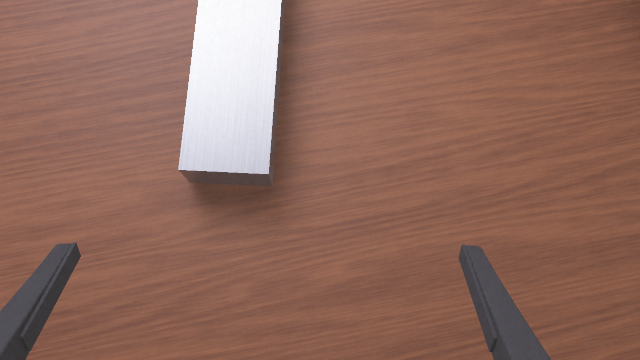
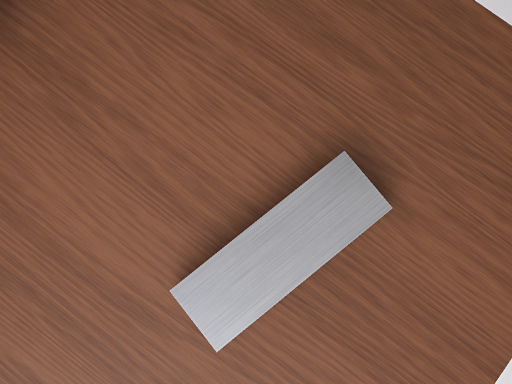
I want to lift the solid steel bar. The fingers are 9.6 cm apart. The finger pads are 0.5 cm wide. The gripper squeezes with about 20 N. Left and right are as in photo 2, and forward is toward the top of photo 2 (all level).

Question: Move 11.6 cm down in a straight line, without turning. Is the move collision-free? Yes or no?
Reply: Yes
